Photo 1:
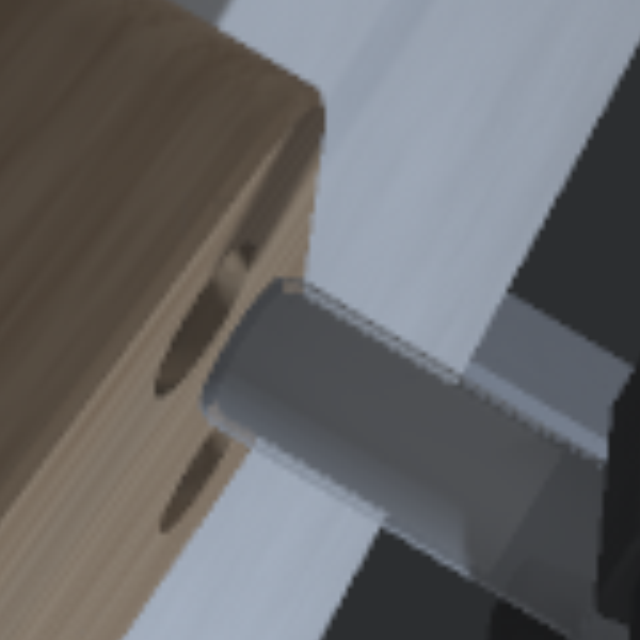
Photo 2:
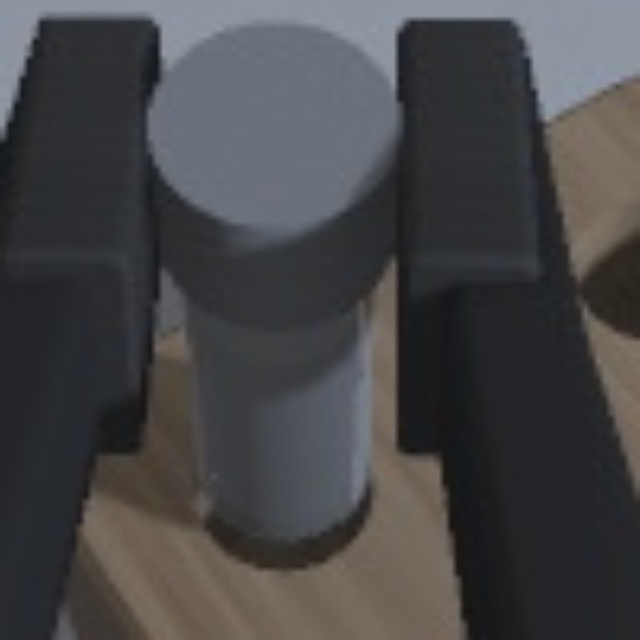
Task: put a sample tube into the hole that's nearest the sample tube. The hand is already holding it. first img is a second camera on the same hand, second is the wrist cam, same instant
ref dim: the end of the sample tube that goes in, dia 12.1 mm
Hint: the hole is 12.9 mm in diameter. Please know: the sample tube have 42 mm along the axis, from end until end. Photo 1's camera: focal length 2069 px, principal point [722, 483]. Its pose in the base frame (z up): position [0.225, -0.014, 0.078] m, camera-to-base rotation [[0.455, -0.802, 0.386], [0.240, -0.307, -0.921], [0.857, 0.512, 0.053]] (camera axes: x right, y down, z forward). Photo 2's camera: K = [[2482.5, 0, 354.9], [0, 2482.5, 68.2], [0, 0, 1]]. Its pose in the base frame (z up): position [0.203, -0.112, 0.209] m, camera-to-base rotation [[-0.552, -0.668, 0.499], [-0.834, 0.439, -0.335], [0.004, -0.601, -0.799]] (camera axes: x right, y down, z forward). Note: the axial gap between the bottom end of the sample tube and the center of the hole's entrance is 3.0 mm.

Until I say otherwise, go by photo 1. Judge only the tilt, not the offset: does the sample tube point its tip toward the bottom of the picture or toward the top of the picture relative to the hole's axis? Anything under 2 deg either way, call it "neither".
neither

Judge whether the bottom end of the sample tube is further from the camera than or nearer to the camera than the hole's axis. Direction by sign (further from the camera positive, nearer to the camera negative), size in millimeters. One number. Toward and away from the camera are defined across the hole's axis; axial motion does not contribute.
0.0

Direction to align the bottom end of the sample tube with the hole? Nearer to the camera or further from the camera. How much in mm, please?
0.0 mm

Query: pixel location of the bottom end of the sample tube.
[242, 342]

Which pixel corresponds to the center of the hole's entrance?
[205, 320]

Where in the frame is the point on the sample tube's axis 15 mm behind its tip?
[424, 452]

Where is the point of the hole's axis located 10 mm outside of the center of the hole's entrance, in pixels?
[327, 392]

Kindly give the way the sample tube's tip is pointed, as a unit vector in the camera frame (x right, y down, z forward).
[-0.85, -0.52, -0.06]

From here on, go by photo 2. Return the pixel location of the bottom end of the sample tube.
[283, 469]

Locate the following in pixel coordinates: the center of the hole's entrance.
[284, 488]

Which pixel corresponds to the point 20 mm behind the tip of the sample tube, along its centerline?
[279, 322]

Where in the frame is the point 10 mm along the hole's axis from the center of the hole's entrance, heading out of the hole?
[281, 420]

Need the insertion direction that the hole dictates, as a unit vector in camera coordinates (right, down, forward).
[0.00, 0.60, 0.80]

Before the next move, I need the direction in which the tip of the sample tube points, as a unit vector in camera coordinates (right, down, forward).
[-0.01, 0.60, 0.80]

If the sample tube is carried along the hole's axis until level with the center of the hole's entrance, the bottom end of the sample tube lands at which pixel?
[284, 488]

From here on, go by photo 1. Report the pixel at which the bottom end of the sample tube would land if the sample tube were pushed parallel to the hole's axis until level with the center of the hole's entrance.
[204, 320]
